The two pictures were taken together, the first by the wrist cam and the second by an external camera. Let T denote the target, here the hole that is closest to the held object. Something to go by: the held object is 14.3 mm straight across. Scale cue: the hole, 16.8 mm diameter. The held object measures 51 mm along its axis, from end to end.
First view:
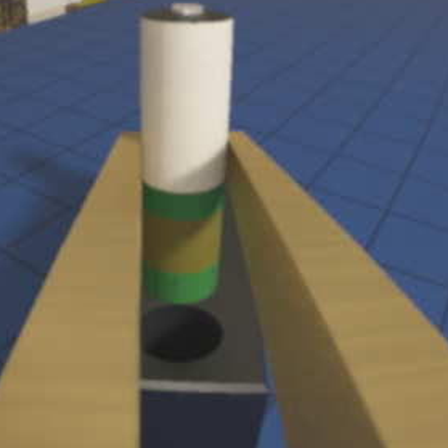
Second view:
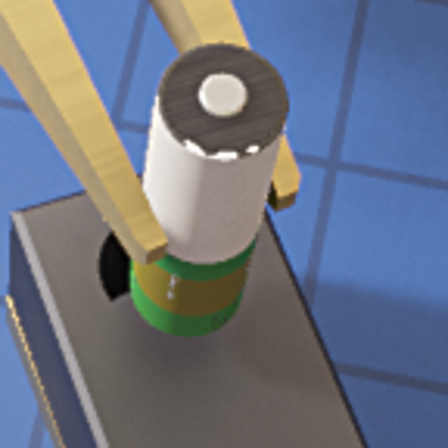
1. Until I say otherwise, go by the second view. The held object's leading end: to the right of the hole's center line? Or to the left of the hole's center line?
right

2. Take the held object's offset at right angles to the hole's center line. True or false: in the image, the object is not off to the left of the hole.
True

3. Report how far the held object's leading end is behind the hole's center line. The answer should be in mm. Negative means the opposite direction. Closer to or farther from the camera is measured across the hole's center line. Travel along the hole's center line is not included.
-5.2

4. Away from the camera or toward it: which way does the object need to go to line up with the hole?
away
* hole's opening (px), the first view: [178, 331]
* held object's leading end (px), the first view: [178, 282]
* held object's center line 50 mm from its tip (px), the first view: [186, 13]
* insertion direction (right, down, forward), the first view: [0.00, 0.93, 0.36]
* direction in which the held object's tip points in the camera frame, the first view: [0.00, 0.93, 0.36]
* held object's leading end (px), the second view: [186, 285]
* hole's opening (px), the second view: [162, 266]
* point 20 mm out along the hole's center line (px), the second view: [173, 200]
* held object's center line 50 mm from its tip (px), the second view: [223, 98]
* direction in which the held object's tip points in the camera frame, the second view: [-0.02, 0.46, 0.89]
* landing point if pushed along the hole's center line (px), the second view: [182, 308]
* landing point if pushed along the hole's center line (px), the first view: [177, 311]
